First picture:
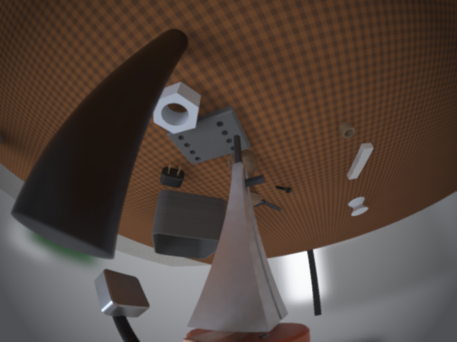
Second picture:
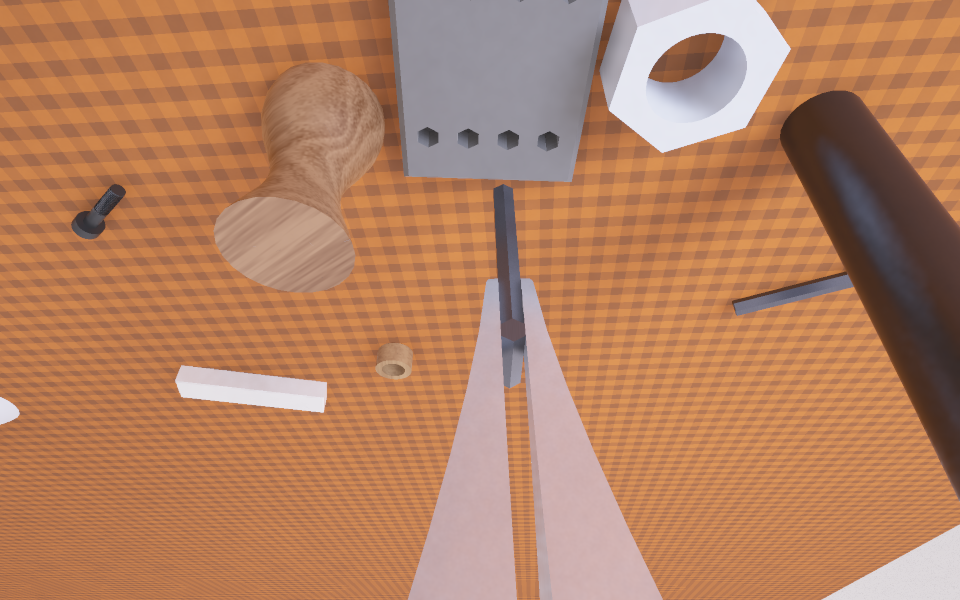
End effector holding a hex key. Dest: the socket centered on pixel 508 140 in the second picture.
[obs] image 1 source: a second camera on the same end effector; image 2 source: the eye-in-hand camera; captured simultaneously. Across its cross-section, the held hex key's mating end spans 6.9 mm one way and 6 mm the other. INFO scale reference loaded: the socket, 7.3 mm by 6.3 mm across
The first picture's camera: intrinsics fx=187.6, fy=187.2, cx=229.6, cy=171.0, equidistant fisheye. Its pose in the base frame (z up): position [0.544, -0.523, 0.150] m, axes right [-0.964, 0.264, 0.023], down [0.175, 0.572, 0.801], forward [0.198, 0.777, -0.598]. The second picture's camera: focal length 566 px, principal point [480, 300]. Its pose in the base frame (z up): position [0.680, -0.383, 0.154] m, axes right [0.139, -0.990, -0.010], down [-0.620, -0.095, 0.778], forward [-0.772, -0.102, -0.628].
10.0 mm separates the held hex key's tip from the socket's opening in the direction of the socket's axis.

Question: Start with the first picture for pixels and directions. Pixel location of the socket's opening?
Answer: [224, 132]
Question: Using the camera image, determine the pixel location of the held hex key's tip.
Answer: [236, 137]
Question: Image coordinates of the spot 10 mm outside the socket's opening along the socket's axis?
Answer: [224, 139]
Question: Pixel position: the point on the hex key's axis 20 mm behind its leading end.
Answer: [237, 152]
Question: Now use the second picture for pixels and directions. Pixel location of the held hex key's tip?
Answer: [502, 191]
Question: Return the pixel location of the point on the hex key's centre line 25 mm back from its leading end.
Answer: [506, 251]
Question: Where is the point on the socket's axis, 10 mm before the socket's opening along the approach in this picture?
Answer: [508, 160]
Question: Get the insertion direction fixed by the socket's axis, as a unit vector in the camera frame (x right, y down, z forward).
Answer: [0.01, -0.78, 0.63]
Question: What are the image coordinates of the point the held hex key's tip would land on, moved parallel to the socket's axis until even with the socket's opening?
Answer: [502, 171]
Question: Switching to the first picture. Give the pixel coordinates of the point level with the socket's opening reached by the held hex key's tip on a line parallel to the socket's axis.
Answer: [236, 130]
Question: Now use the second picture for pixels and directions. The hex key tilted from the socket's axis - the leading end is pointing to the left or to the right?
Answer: left
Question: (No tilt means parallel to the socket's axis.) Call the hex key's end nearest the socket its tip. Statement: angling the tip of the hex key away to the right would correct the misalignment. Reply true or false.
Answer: true
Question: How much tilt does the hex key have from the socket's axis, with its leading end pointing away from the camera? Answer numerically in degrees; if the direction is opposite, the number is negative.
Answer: -1
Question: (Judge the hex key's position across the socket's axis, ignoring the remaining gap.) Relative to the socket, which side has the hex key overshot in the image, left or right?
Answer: Left
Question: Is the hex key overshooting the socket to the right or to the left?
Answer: left
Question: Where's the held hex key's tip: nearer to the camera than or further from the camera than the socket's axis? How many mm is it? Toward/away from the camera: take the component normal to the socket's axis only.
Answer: further, 12 mm
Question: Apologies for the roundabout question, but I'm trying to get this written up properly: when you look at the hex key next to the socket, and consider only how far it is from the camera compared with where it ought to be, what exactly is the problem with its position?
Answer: It's too far from the camera
